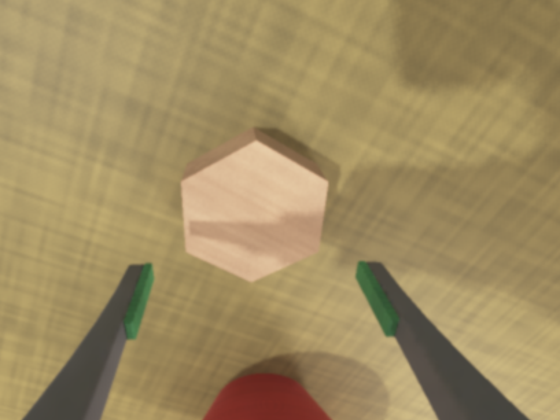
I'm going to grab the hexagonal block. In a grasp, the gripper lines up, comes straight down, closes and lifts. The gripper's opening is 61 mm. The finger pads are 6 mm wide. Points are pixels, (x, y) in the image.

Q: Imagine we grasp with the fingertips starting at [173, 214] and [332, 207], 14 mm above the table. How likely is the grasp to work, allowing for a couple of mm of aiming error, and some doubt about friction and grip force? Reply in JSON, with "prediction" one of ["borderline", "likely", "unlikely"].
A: {"prediction": "likely"}
